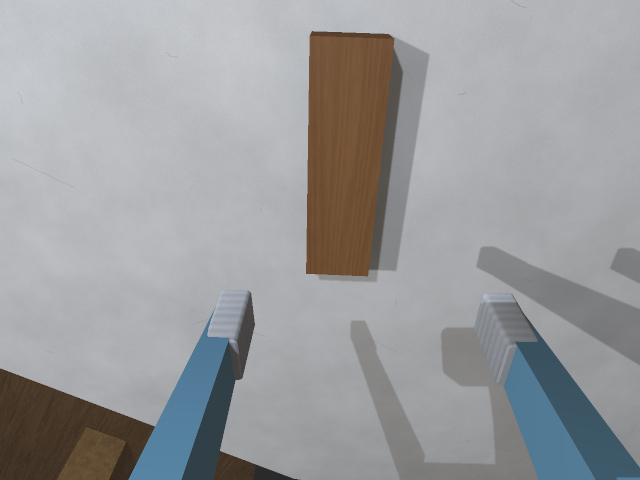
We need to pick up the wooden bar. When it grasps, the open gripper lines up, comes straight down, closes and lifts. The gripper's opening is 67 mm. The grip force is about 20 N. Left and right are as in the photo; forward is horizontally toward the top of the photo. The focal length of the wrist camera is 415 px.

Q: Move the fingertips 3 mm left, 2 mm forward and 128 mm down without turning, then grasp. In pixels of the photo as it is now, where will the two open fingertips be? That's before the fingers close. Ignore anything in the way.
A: (285, 155) and (405, 155)

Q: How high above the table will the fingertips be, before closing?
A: 2 mm

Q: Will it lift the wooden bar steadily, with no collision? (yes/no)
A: yes

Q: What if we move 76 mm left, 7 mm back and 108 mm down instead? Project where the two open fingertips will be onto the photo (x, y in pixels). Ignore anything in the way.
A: (147, 182) and (271, 183)

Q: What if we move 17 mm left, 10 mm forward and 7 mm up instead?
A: (184, 294) and (427, 297)

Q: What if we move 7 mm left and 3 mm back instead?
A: (233, 315) and (453, 318)

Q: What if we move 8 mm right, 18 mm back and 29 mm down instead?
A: (289, 295) and (465, 297)
